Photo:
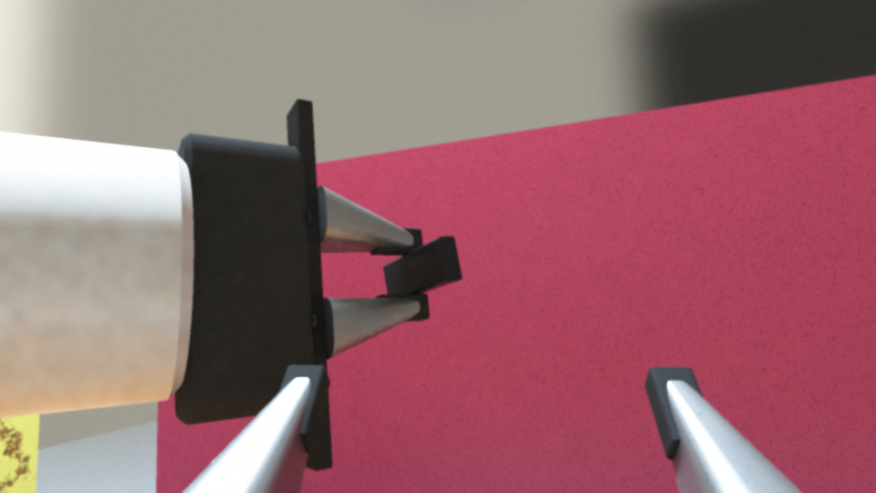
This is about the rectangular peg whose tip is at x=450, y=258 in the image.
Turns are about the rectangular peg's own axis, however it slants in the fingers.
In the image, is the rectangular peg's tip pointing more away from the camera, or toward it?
Toward
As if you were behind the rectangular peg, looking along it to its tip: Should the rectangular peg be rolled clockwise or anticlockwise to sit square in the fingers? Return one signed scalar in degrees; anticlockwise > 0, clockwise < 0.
5
